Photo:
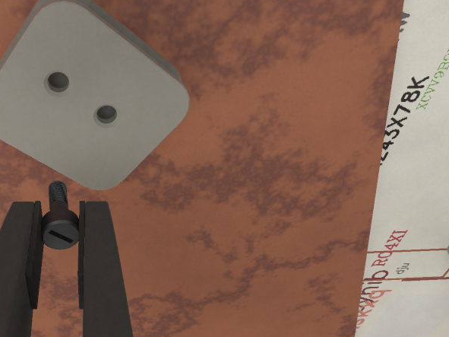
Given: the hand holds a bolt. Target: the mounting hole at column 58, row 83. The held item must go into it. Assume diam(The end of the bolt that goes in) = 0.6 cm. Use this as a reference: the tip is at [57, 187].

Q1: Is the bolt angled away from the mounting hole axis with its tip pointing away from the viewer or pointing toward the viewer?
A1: away
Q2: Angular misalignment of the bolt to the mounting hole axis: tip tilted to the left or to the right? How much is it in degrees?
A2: 4° left
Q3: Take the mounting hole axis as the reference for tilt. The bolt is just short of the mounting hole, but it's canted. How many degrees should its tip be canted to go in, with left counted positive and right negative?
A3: -4°
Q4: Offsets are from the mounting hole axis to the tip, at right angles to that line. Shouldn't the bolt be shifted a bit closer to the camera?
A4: Yes
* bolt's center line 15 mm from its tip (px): [59, 216]
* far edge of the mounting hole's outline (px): [57, 93]
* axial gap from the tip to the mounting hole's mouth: 30.2 mm
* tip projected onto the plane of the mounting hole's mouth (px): [58, 137]
